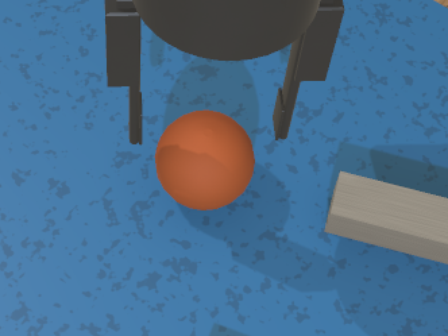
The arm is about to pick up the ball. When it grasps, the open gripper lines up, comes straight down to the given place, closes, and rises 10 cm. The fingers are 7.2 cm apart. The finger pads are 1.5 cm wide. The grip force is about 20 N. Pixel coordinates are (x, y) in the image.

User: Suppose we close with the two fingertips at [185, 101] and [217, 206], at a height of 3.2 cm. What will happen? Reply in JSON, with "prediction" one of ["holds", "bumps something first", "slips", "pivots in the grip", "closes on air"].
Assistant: {"prediction": "holds"}
